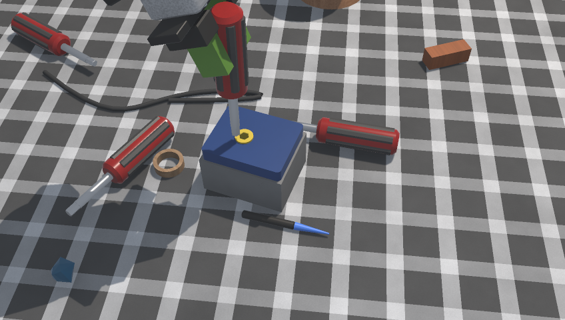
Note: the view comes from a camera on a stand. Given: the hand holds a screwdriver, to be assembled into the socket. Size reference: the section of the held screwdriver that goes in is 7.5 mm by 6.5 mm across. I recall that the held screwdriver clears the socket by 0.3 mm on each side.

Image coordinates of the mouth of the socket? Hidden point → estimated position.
(244, 135)
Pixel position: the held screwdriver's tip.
(235, 133)
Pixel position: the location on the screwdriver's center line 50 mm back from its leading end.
(232, 89)
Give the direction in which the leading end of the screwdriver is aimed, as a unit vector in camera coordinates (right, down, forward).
[-0.01, 0.63, 0.77]
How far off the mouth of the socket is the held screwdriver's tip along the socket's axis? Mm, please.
6.2 mm
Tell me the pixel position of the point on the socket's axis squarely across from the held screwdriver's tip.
(243, 130)
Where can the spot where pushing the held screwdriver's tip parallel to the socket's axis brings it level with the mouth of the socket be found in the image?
(236, 138)
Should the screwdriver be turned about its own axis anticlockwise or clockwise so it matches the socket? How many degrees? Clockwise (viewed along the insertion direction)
Can't tell exactly from this view: probably between 22 degrees clockwise and 13 degrees anticlockwise. A closer look or another angle would help.
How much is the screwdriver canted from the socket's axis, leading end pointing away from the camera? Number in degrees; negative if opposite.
1
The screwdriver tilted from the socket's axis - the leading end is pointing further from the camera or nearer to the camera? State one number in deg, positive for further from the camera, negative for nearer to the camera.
1
